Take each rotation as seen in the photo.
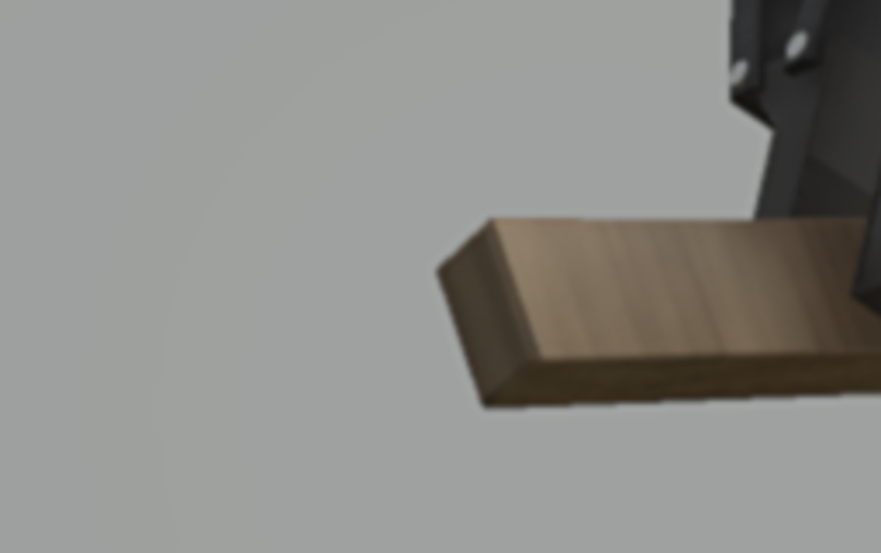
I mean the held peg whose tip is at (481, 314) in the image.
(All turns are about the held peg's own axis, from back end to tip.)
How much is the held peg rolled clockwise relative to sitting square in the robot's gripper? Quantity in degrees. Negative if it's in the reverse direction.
-13.9

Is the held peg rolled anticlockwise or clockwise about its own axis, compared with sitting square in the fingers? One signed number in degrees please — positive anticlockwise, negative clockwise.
13.9
